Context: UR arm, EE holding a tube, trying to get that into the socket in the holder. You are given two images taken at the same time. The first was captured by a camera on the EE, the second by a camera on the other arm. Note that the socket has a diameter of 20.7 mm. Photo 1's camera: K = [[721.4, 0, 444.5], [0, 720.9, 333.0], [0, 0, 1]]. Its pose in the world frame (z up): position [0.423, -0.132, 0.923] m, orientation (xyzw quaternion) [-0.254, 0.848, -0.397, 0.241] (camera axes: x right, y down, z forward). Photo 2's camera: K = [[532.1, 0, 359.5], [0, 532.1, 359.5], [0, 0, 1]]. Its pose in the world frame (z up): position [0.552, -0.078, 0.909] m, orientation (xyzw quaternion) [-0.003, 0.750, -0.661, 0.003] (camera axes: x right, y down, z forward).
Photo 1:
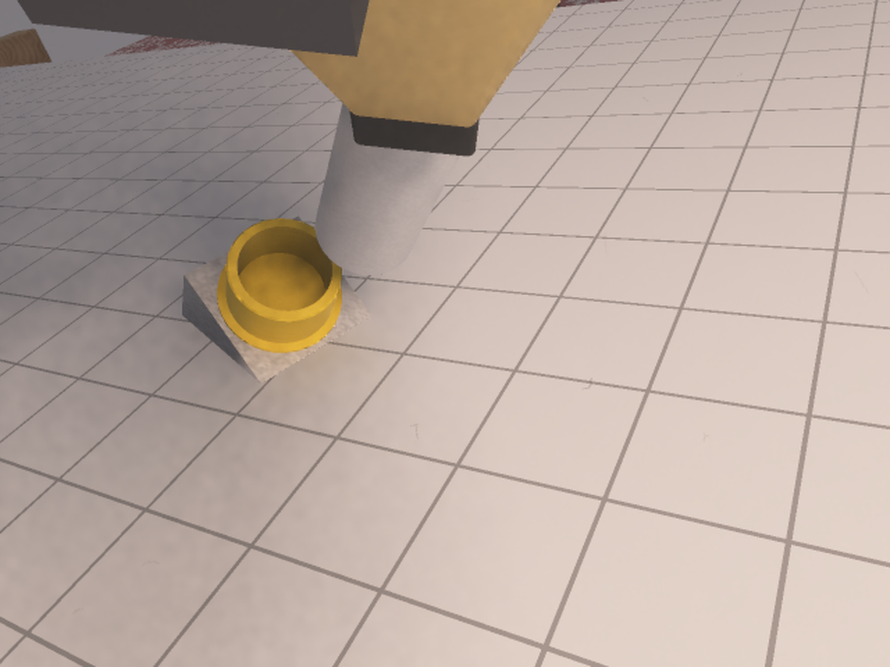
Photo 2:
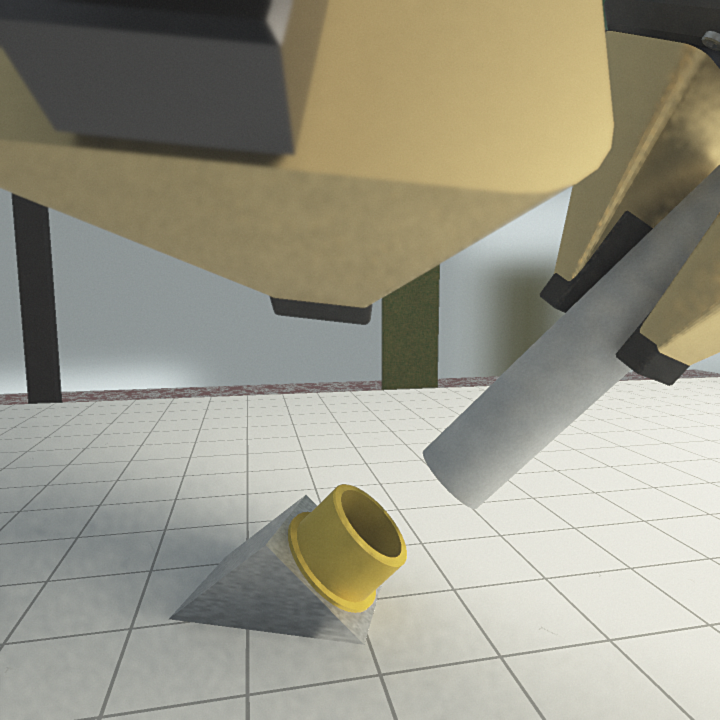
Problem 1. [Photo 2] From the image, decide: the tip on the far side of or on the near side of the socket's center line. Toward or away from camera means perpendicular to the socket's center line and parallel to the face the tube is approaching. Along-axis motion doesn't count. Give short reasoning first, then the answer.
Photo 2: tip at [450, 478], socket at [371, 522]
Photo 1: tip at [365, 230], socket at [285, 267]
Let g be the gap along the axis, d the offset away from photo 2's camera, and s the offset downward in photo 2
s ≈ 5.5 mm
In photo 2 it looks 23.0 mm out along the axis: 0.91 g + 0.41 d - 0.01 s = 23.0
In photo 1 it looks 14.2 mm across the axis (right is positive): 0.85 d + 0.52 s = 14.2
Solving: g = 19.3 mm, d = 13.3 mm
Answer: Far side
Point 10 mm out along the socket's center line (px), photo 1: [289, 247]
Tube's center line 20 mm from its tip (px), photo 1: [385, 175]
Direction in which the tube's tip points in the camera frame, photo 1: [-0.27, 0.35, 0.90]
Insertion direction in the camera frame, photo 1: [-0.27, 0.35, 0.90]
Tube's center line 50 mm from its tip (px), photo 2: [595, 343]
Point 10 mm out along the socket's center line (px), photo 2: [398, 496]
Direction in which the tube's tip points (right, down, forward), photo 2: [-0.67, 0.71, 0.22]
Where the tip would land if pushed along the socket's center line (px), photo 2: [400, 524]
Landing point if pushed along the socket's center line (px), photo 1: [350, 271]
